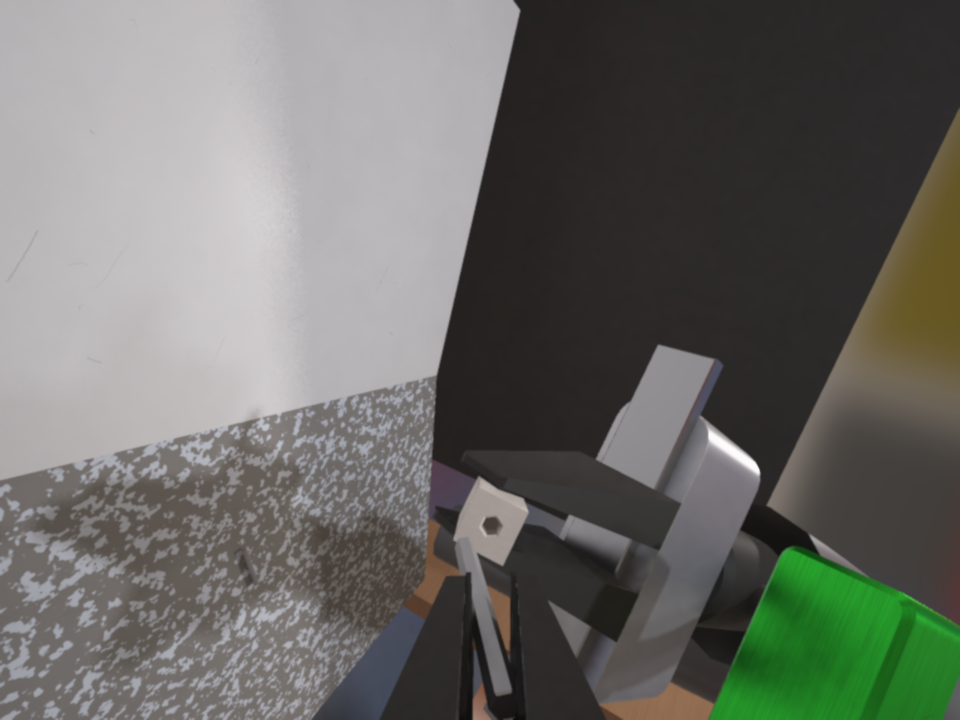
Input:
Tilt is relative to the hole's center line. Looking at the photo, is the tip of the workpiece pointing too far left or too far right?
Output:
It's pointing too far left.
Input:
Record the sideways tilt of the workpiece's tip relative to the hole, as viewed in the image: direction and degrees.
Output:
Left, 8°
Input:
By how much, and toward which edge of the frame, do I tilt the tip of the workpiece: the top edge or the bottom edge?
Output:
7° toward the bottom edge
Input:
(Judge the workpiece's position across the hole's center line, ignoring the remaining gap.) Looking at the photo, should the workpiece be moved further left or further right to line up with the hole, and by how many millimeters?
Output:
Further right, 4.8 mm
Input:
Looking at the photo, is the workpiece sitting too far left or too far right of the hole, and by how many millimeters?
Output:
Too far left, 4.8 mm
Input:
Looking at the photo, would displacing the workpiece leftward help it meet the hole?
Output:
No
